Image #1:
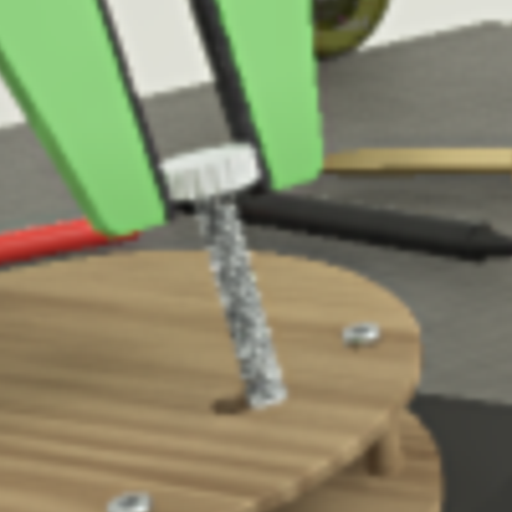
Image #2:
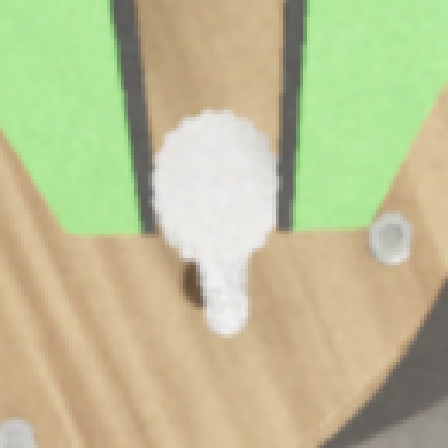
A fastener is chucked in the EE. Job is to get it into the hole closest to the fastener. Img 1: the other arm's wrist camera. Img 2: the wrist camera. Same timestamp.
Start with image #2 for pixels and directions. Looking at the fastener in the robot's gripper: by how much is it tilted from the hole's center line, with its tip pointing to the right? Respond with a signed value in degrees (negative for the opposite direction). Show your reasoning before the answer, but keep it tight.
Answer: Tip at [227, 313]
30 mm back along its center line: [215, 186]
If it were straight, that would be at [213, 239]
The difference has a component of 1.7 px to the right
At about 10.62 px/mm, that's 1.7 / 10.62 = 0.2 mm
Its rear end leans asin(0.2 / 30) = 0° that way
So: 0
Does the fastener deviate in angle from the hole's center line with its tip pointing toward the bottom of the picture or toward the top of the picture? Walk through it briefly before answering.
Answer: Tip at [227, 313]
30 mm back along its center line: [215, 186]
If it were straight, that would be at [213, 239]
The difference has a component of 54.0 px toward the top of the picture
At about 12.21 px/mm, that's 54.0 / 12.21 = 4.4 mm
Its rear end leans asin(4.4 / 30) = 8° that way, so its tip points toward the bottom of the picture
So: Down
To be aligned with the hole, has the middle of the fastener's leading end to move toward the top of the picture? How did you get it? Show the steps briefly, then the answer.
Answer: Tip at [227, 313], hole at [204, 280]
Gap along the axis ≈ 0.4 mm
Pushed straight in, it lands at [227, 314]
Its miss has a component of 34.1 px toward the bottom of the picture
Scale that way ≈ 9.54 px/mm
Offset = 34.1 / 9.54 = 3.6 mm
So: Yes
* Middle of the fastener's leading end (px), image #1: [267, 401]
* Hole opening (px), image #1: [235, 403]
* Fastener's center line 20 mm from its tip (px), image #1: [226, 247]
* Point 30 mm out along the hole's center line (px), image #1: [186, 175]
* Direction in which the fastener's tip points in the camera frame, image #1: [0.18, 0.91, 0.37]
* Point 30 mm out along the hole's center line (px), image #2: [185, 198]
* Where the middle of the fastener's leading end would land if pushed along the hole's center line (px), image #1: [268, 404]
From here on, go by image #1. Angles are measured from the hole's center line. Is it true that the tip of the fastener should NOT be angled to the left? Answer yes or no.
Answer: no
